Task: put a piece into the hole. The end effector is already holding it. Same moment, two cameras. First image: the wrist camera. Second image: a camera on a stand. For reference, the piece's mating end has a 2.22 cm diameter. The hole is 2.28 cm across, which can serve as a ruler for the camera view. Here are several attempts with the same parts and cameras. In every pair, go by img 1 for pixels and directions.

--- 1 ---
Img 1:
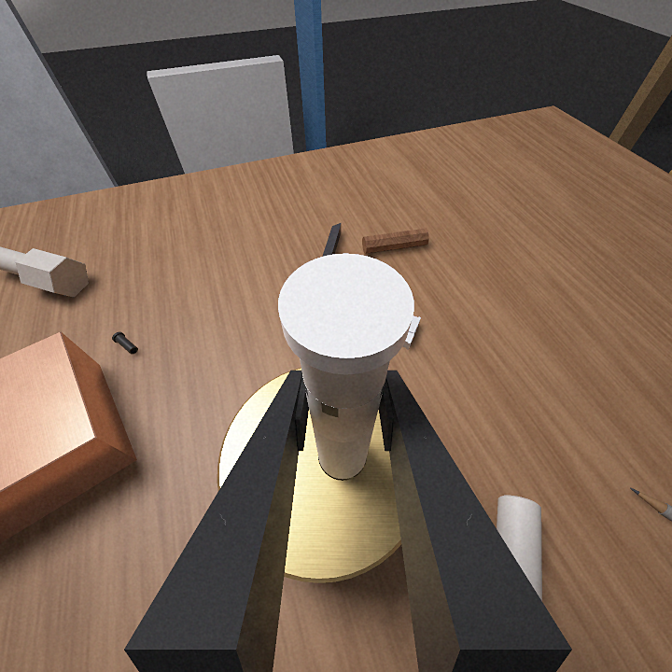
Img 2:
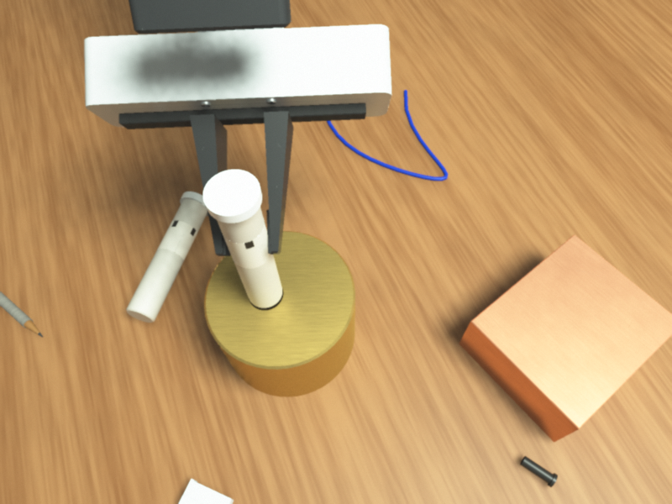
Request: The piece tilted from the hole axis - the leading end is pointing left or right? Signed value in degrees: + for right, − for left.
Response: -0.2
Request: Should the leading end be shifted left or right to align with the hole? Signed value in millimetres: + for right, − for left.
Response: 0.0
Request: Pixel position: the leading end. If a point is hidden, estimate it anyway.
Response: (342, 454)
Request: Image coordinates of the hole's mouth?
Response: (342, 454)
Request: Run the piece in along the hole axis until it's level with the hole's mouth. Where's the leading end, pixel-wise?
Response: (342, 455)

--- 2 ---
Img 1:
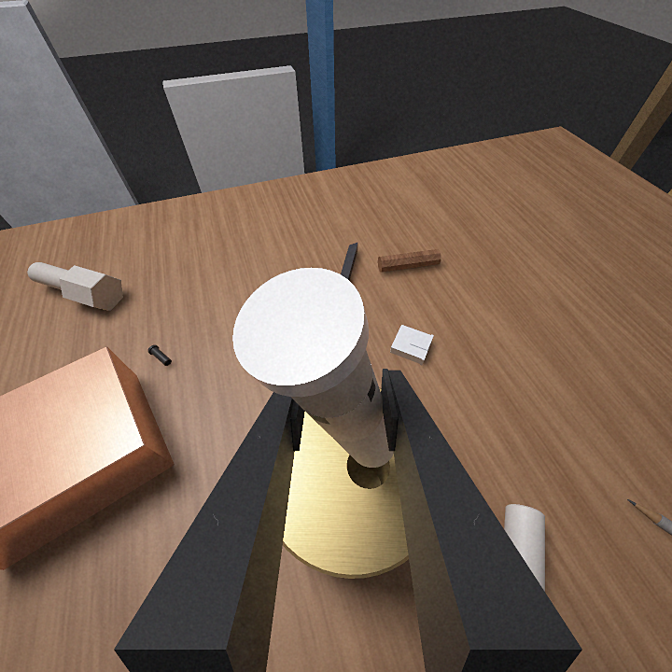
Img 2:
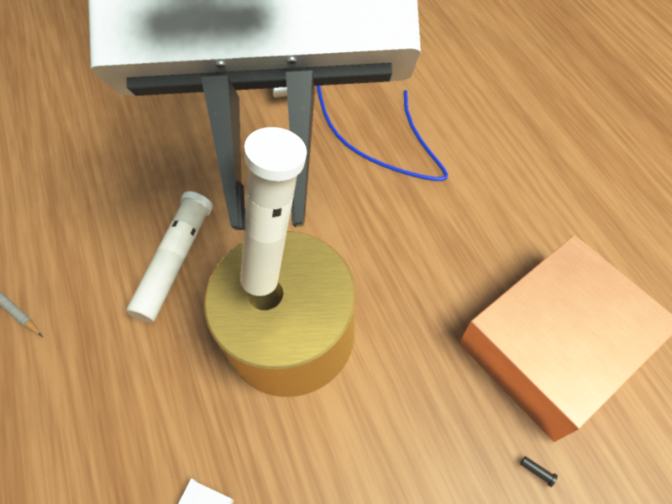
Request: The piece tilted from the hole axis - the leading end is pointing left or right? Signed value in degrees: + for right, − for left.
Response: +10.3
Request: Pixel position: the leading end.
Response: (372, 442)
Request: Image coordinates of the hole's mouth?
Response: (368, 465)
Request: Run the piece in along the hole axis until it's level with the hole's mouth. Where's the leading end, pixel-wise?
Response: (368, 459)
